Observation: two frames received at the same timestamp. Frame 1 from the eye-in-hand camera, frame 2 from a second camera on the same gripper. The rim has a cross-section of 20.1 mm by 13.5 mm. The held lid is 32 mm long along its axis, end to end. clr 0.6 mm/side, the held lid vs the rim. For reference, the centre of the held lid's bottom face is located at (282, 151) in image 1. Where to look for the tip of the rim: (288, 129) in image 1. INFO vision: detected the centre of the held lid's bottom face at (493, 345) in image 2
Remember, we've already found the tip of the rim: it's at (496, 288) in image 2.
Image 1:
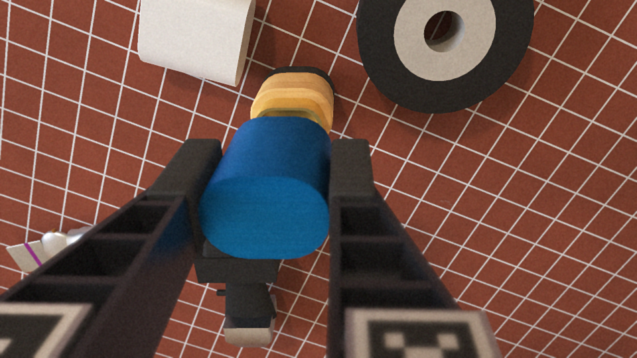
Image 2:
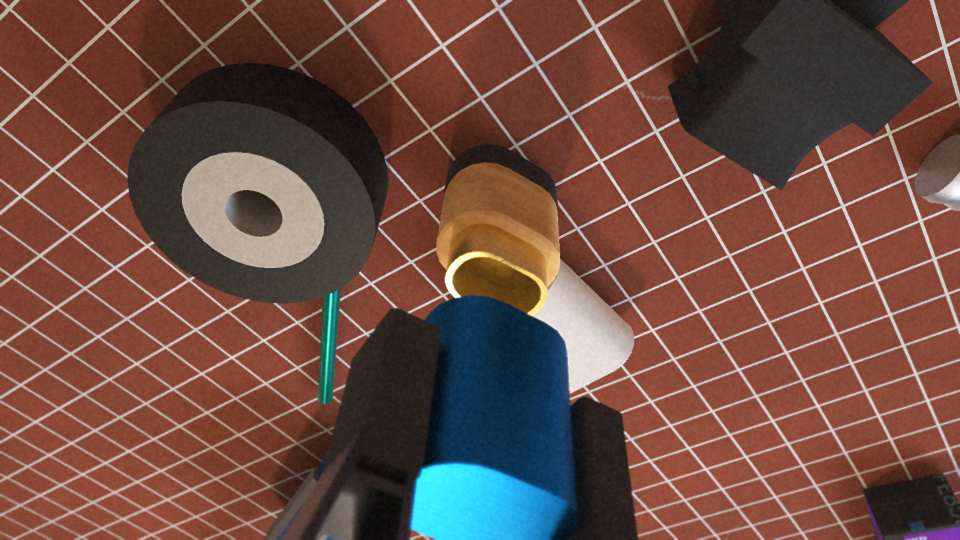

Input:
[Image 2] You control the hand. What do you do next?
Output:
It's lined up and straight, so guide it straight on.
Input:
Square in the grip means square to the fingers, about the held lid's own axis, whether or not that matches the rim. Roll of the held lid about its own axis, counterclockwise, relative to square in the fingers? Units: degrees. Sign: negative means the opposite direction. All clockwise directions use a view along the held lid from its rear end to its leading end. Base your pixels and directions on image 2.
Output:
0
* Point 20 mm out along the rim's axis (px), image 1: (280, 159)
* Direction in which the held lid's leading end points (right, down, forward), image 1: [0.04, -0.48, 0.88]
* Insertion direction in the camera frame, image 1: [0.04, -0.48, 0.88]
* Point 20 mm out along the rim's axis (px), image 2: (492, 366)
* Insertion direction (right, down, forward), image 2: [0.05, -0.65, 0.76]
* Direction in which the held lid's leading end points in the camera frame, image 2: [0.05, -0.65, 0.76]
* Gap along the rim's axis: 15 mm
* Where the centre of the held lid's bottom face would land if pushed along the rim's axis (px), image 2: (496, 288)
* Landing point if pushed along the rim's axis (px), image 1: (288, 129)
